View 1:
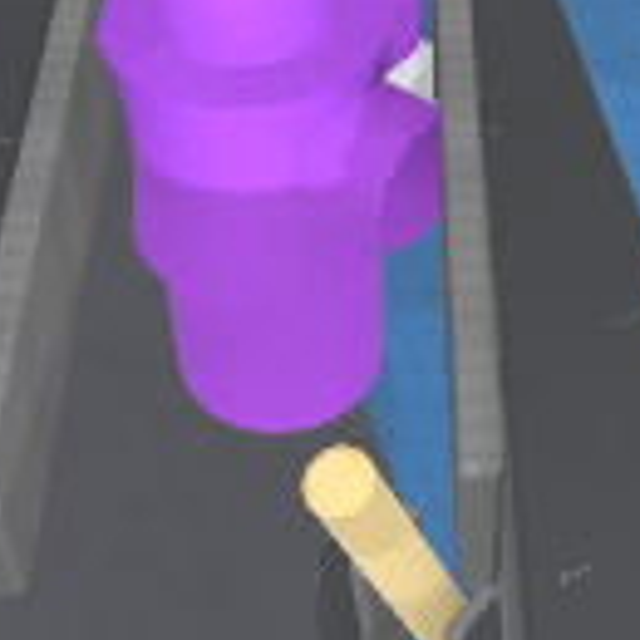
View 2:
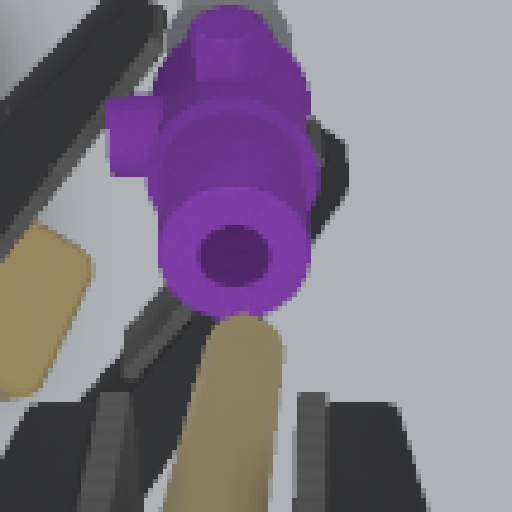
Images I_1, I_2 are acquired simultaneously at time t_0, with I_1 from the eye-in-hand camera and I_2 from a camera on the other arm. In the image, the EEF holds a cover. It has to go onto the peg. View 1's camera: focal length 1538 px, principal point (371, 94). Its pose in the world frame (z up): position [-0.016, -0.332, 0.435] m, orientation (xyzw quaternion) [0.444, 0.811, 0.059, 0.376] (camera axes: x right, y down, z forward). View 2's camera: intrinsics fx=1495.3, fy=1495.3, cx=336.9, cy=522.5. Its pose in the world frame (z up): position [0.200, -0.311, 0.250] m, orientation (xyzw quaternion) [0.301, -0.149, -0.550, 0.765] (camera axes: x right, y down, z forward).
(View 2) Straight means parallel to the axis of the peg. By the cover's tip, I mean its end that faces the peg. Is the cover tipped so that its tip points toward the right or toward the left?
Its tip points toward the right.

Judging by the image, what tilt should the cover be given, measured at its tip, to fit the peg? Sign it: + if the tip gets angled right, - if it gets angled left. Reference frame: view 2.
-8°

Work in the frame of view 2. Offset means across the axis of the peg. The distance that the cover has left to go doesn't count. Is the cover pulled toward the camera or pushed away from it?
pulled
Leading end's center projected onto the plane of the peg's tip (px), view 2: (216, 328)
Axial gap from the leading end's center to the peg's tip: 27 mm

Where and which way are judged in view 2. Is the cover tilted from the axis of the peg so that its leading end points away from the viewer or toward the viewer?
Away

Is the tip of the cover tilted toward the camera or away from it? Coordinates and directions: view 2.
away
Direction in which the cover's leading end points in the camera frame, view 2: [0.06, 0.66, -0.75]
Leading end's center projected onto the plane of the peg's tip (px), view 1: (367, 473)
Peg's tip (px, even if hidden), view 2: (245, 348)
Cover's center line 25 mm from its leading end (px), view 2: (232, 146)
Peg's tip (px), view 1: (335, 476)
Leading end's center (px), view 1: (281, 350)
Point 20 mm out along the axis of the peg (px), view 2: (256, 291)
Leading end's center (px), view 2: (234, 256)
